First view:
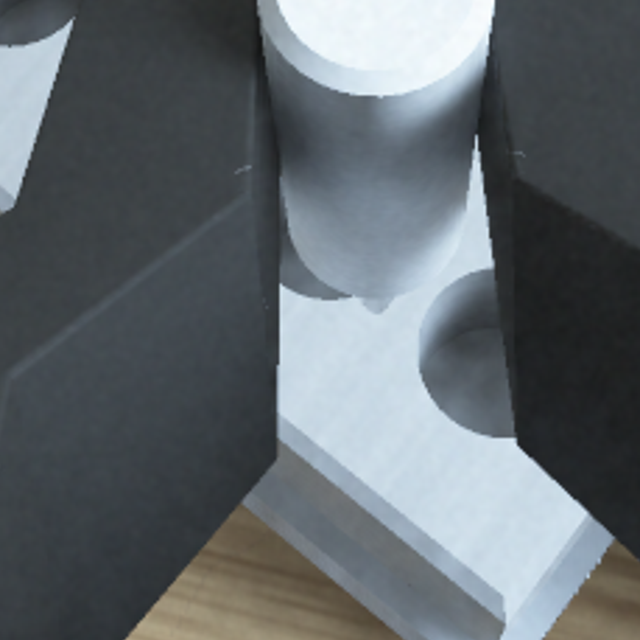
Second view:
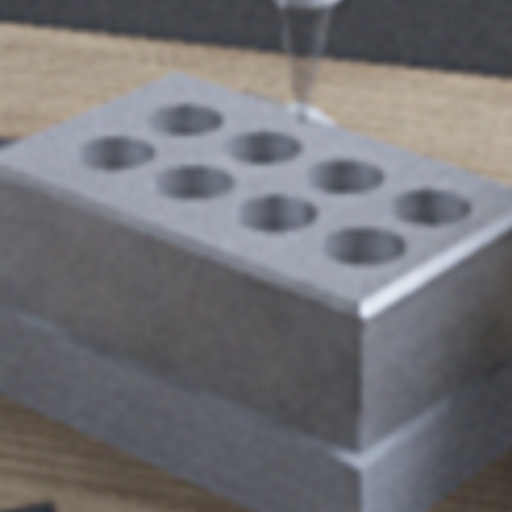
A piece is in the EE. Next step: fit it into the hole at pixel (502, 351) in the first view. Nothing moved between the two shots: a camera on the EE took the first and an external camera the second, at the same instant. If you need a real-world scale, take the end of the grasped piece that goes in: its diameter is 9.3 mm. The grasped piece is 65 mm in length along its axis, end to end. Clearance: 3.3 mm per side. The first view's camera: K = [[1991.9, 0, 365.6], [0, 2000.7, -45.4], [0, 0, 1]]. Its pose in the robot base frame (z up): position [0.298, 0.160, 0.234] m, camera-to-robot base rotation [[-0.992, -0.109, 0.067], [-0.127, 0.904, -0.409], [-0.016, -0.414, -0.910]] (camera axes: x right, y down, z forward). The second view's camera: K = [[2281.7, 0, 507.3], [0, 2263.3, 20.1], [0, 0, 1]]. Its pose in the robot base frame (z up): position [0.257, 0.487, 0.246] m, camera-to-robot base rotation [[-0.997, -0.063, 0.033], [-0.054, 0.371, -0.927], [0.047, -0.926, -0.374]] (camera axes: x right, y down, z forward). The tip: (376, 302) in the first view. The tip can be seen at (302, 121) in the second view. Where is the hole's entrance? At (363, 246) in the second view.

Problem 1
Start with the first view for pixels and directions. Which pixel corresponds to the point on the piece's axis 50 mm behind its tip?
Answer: (375, 80)
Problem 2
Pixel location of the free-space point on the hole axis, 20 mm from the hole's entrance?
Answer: (513, 295)
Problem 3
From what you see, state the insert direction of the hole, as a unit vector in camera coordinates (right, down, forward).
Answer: [0.02, 0.41, 0.91]
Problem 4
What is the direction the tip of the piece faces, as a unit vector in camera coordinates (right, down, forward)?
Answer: [0.01, 0.42, 0.91]
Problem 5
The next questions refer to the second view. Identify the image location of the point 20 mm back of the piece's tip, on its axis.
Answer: (304, 17)
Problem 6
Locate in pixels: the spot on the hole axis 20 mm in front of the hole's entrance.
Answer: (365, 148)
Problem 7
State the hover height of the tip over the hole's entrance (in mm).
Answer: 26 mm
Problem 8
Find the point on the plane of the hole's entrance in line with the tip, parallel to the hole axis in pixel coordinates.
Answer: (300, 251)
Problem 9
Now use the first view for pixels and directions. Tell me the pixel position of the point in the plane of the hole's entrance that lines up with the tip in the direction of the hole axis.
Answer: (379, 375)
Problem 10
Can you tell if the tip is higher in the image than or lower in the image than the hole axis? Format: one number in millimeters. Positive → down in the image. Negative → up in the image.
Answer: 2
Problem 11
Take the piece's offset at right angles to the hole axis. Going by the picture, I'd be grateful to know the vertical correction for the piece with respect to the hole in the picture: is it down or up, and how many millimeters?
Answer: Up, 2 mm
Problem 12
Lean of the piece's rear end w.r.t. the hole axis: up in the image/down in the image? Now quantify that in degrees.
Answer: 0°
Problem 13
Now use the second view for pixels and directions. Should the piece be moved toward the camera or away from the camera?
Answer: away from the camera
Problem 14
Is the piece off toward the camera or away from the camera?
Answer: toward the camera
